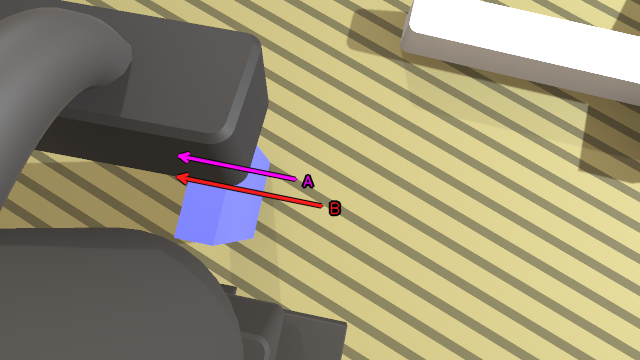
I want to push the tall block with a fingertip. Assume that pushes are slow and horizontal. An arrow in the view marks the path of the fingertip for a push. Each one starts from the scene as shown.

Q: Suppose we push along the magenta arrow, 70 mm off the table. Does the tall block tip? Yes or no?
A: Yes

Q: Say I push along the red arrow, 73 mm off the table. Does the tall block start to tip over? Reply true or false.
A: true
